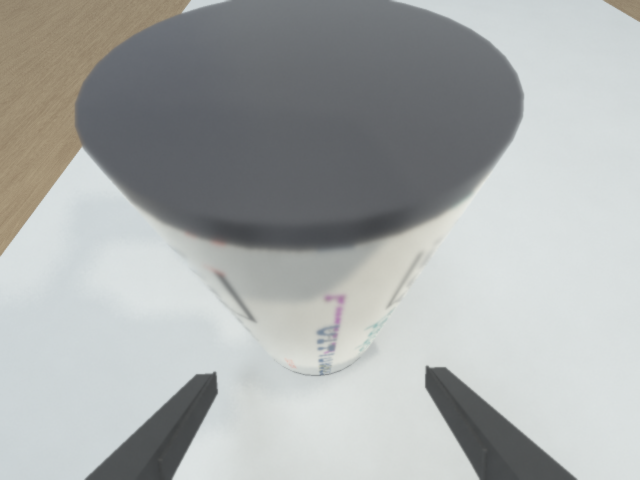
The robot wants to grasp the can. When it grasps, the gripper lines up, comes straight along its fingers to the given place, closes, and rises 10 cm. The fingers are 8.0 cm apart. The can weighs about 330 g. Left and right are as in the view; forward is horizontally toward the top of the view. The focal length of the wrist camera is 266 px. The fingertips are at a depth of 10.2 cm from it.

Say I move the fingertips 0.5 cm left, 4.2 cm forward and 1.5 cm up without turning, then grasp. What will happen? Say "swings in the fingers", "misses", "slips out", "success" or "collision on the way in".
success

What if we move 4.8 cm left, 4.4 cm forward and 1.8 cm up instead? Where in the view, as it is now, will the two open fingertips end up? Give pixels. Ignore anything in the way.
(110, 260) and (302, 255)

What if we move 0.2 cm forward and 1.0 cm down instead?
(225, 377) and (415, 372)

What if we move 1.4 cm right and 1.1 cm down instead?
(260, 384) and (450, 379)
